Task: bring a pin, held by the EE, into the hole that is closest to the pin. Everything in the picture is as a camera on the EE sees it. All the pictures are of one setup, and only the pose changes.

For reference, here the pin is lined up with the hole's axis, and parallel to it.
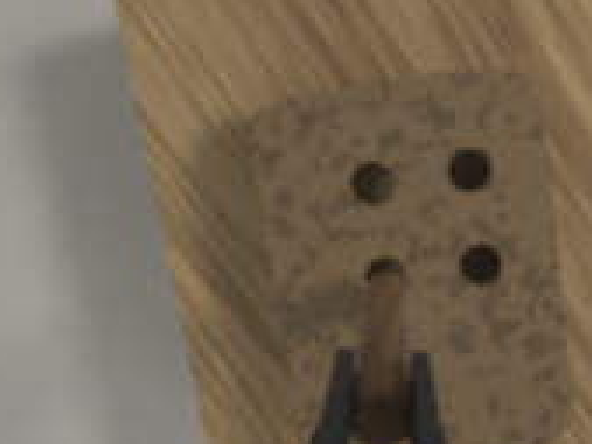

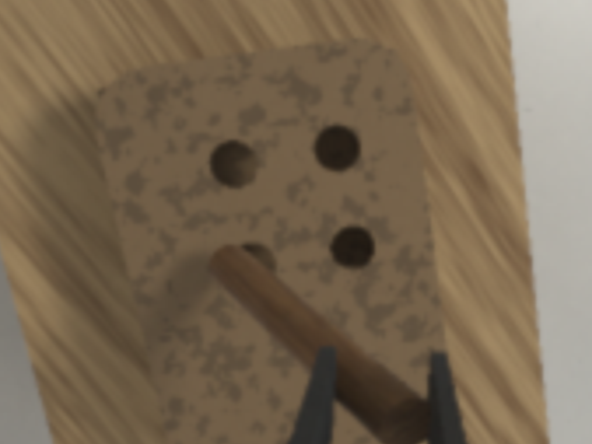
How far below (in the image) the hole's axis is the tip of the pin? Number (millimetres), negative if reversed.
-2.9

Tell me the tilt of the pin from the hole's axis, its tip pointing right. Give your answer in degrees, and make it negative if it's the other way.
-19
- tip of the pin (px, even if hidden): (227, 263)
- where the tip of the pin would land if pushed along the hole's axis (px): (227, 254)
